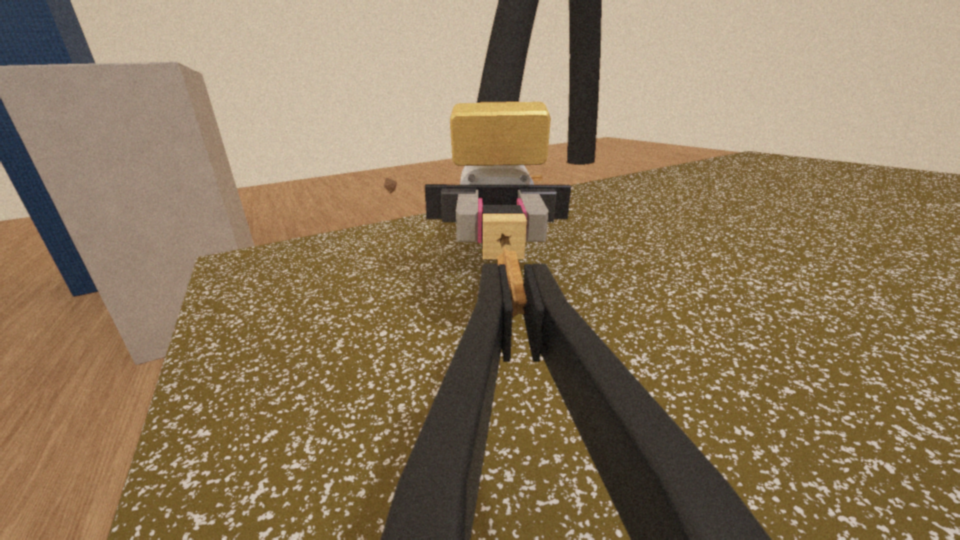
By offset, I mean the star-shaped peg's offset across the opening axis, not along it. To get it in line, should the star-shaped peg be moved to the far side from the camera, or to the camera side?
To the far side from the camera, 5.6 mm.
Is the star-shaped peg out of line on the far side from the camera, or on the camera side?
On the camera side, 5.6 mm.
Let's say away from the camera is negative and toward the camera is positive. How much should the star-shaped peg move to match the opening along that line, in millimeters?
-5.6 mm
